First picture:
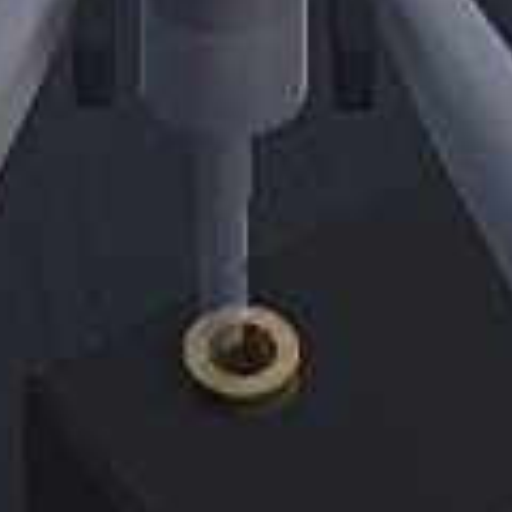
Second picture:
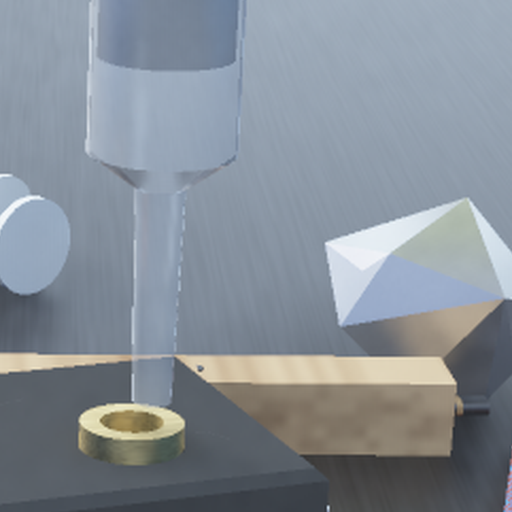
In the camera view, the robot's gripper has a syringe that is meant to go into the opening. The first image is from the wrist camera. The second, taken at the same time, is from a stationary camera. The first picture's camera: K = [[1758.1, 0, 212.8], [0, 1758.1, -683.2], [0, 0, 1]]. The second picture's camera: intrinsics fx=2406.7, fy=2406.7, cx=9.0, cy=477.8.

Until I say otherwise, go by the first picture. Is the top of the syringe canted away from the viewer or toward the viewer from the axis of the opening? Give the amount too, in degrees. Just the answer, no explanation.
0.0 degrees
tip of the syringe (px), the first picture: [222, 331]

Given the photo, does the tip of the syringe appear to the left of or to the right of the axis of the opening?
left

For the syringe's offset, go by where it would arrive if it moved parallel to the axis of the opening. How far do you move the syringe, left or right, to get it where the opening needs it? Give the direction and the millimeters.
2 mm right
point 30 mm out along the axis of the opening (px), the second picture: [145, 77]
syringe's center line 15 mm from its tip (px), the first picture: [223, 163]
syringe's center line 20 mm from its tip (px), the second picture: [161, 174]
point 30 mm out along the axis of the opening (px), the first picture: [245, 8]
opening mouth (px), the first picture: [241, 348]
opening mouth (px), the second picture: [132, 421]
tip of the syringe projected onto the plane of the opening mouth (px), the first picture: [222, 352]
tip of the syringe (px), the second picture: [151, 400]
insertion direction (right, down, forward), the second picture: [-0.02, 0.93, 0.37]
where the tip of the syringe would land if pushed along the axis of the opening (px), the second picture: [150, 422]

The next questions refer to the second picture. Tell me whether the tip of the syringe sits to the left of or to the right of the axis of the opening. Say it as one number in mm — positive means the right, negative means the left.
2
